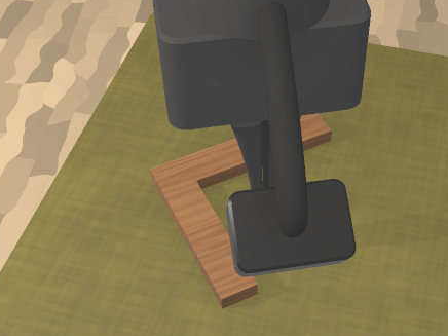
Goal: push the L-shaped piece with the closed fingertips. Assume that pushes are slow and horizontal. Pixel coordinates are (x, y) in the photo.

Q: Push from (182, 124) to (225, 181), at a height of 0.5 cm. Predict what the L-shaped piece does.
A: It slides along with almost no turn.
